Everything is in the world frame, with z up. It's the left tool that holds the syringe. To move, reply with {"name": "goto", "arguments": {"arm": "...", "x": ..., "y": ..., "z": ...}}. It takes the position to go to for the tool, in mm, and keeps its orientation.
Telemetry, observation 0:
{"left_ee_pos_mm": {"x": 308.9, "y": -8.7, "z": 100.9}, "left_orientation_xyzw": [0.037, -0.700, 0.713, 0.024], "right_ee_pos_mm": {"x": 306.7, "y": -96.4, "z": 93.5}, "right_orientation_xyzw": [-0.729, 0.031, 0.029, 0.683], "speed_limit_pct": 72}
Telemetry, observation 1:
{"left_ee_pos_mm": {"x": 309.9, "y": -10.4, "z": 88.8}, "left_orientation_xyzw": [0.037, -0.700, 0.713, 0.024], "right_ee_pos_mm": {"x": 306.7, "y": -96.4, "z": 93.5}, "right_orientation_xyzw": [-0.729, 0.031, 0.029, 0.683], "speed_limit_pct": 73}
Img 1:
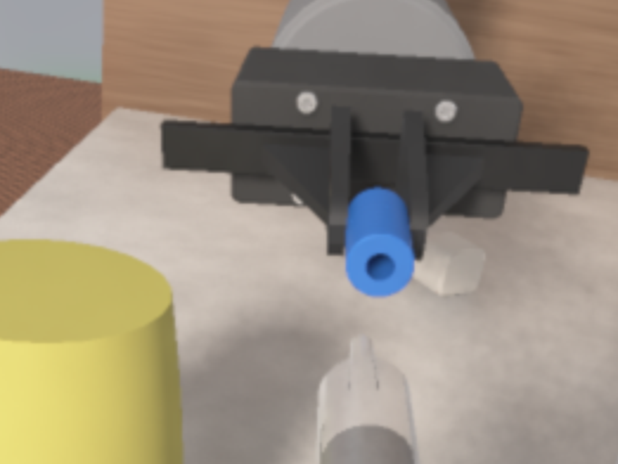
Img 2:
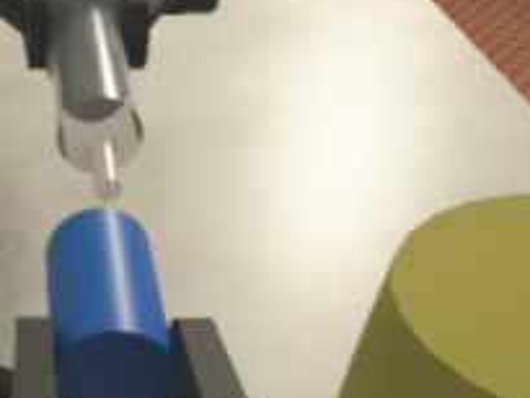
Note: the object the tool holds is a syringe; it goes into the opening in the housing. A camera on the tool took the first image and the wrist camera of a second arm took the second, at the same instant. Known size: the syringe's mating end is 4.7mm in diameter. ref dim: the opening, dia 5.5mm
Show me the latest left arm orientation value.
[0.037, -0.700, 0.713, 0.024]
